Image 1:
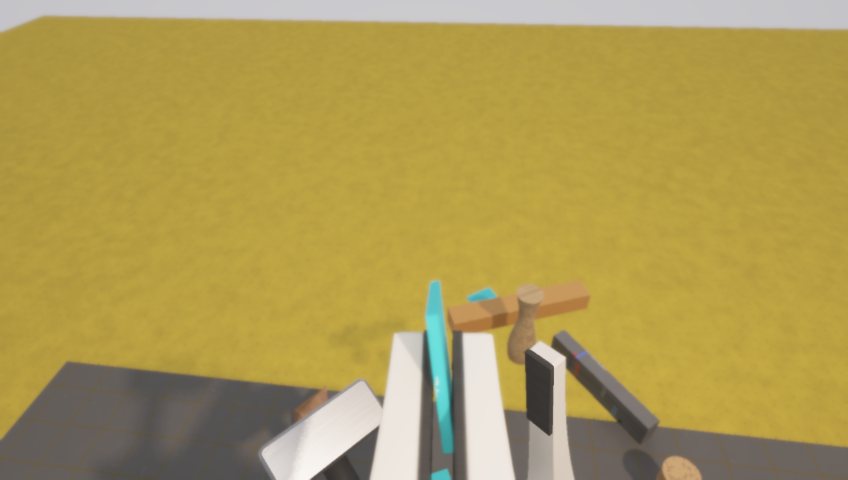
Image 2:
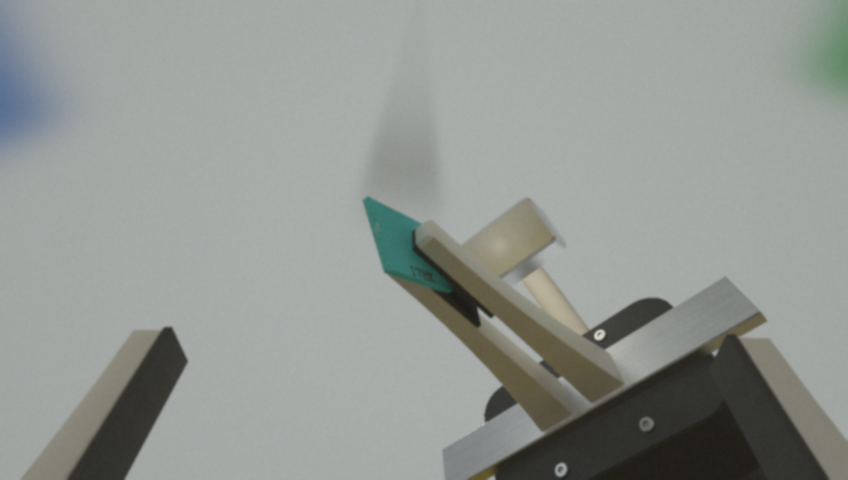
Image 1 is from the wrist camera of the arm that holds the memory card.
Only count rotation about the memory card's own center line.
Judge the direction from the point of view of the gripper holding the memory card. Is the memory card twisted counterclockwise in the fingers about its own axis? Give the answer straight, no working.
yes
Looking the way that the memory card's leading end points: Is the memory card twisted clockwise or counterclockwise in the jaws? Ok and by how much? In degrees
7° counterclockwise
